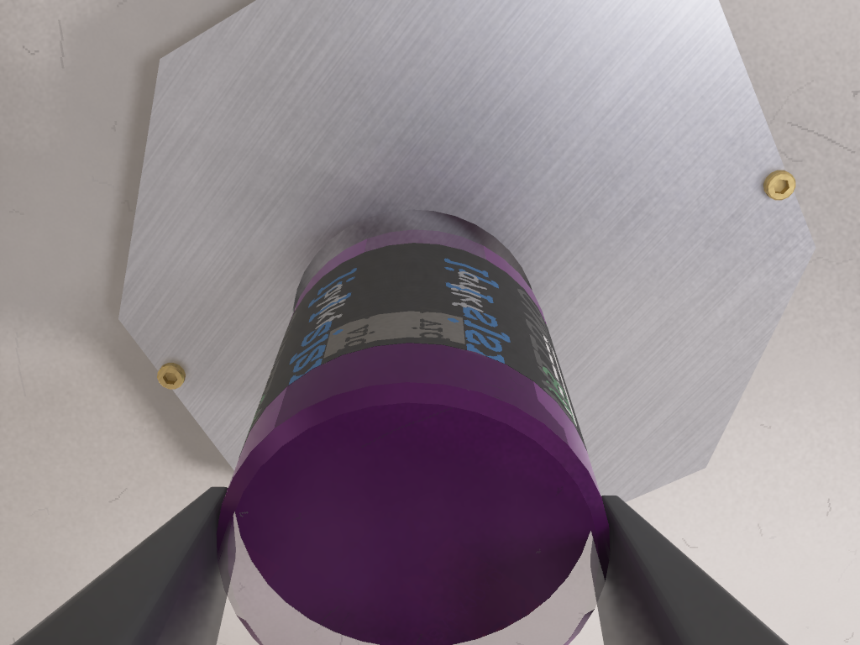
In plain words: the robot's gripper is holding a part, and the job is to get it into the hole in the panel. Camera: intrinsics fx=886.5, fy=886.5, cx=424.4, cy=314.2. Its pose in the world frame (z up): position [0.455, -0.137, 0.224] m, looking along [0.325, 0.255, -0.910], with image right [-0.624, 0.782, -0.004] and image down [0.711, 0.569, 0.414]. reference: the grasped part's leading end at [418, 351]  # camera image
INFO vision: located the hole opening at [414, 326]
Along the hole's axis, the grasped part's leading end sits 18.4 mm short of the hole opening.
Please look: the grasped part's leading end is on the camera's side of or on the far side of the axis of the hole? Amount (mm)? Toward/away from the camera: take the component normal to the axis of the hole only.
2.7 mm to the camera's side

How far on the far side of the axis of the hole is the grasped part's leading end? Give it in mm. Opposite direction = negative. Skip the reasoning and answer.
-2.7

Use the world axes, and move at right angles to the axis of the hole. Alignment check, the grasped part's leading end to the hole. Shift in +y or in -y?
+y

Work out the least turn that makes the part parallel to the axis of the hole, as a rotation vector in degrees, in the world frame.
[-1, 2, 0]

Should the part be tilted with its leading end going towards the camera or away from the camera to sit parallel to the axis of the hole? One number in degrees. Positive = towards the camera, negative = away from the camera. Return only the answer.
2

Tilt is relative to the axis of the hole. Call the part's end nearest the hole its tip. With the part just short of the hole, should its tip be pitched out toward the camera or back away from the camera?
Out toward the camera

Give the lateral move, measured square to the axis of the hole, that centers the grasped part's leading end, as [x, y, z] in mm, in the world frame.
[2.7, 0.9, 0.0]

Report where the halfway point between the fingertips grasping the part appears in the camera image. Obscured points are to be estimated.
[414, 525]

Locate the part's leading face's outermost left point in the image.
[297, 348]

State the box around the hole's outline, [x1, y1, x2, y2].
[292, 209, 536, 431]

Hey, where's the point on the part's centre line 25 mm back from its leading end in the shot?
[416, 405]

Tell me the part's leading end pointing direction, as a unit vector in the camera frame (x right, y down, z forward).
[0.00, -0.38, 0.93]

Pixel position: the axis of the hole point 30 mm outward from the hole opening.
[412, 388]

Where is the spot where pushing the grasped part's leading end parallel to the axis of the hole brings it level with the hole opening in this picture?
[418, 316]
